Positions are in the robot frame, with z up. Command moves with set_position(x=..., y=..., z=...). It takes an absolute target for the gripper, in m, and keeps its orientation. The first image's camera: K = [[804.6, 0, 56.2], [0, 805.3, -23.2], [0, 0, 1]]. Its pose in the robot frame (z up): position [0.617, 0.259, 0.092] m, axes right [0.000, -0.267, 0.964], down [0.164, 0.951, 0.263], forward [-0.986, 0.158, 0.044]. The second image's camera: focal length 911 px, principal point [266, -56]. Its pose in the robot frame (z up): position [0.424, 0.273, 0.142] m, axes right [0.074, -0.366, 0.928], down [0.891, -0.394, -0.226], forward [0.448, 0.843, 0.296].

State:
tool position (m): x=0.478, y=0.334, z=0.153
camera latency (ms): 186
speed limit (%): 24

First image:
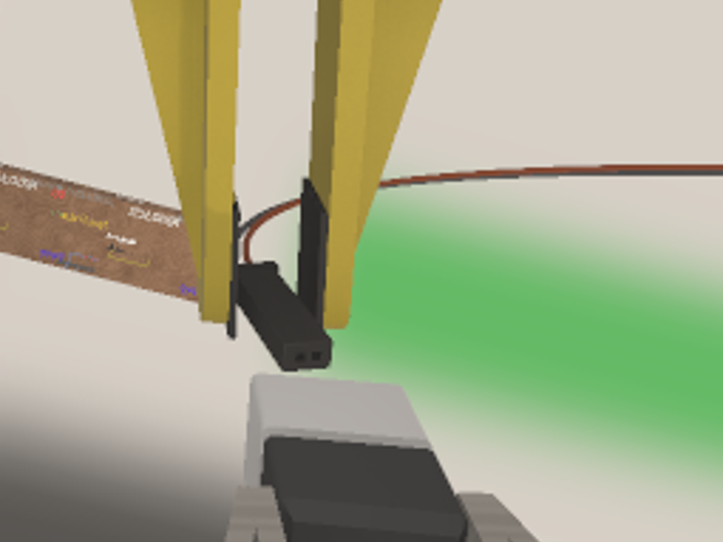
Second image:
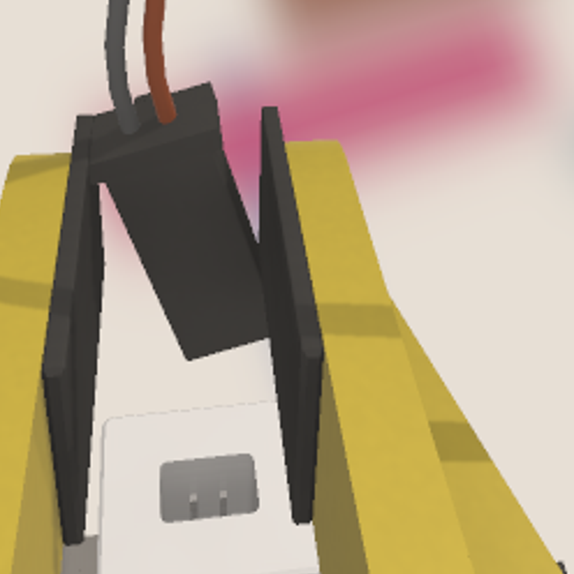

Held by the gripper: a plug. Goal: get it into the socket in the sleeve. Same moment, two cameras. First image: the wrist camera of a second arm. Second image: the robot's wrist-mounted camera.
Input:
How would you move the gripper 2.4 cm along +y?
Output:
set_position(x=0.478, y=0.358, z=0.153)
